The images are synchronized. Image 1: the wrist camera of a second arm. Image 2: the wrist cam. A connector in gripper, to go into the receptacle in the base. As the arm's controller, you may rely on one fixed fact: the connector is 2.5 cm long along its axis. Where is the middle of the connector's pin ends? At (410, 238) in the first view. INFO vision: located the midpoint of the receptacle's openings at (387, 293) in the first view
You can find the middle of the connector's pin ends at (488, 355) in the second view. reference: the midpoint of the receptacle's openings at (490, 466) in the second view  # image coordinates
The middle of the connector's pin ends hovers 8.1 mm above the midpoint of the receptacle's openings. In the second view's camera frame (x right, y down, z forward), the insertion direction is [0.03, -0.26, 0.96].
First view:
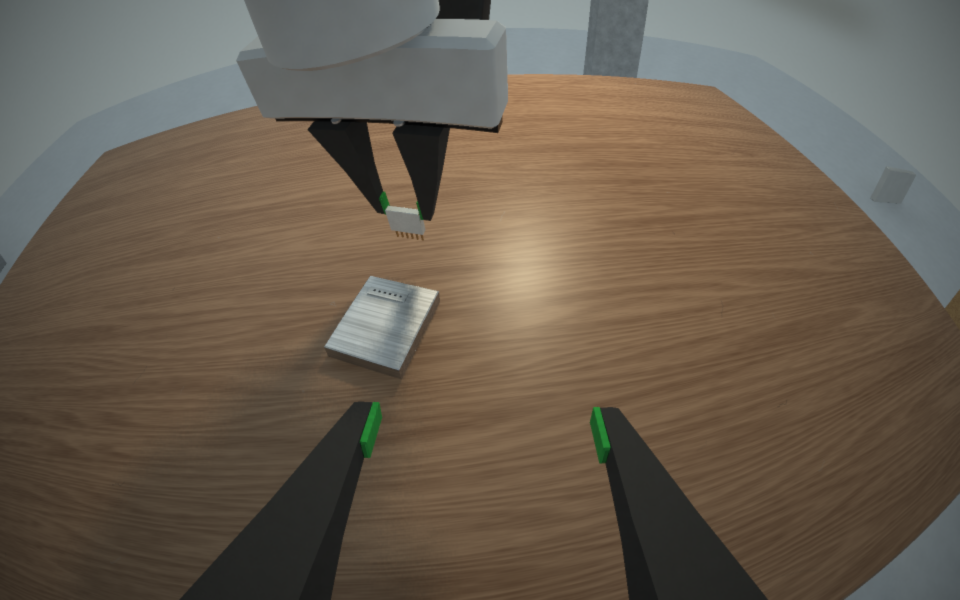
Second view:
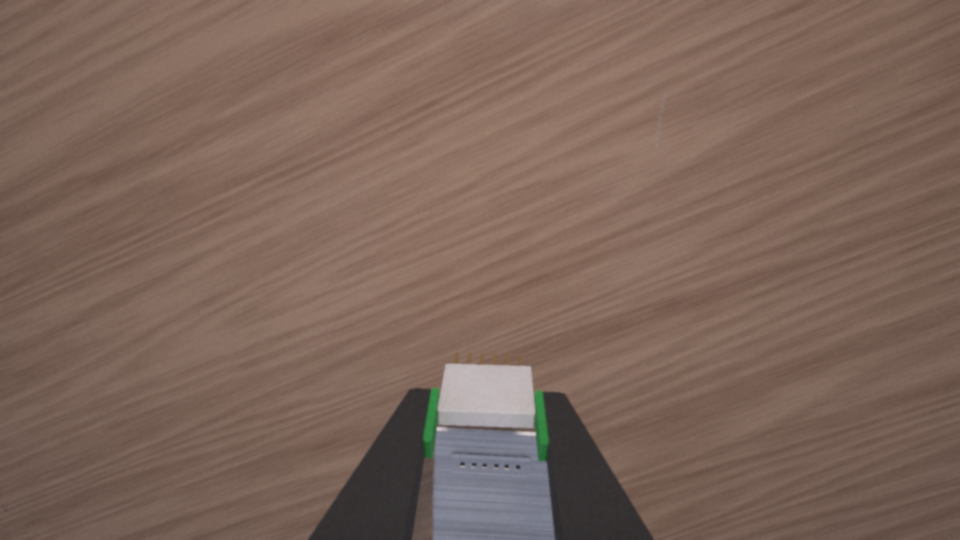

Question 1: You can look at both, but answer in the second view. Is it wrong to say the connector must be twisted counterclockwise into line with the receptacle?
Yes

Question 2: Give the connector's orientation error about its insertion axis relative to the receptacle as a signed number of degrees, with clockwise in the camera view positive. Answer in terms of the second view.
-2°

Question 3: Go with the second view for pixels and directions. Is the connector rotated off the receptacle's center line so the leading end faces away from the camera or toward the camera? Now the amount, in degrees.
Toward, 9 degrees

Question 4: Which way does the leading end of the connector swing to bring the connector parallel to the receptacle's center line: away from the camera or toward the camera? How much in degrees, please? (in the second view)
Away, 9 degrees

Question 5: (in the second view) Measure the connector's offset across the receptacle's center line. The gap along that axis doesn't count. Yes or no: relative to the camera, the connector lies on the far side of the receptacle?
No

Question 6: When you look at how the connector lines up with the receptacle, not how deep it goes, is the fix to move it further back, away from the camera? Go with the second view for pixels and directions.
Yes
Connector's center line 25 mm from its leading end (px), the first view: (402, 210)
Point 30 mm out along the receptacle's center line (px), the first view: (378, 255)
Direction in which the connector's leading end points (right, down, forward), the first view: [0.06, 0.56, 0.83]
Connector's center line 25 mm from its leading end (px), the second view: (486, 418)
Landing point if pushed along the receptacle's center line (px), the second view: (489, 343)
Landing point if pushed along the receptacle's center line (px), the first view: (411, 247)

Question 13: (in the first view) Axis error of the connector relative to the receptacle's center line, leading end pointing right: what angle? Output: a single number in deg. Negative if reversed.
5

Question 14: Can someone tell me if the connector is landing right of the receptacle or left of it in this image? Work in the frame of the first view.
It's landing right of it.

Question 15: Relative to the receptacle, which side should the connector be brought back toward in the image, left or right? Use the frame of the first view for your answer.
Left
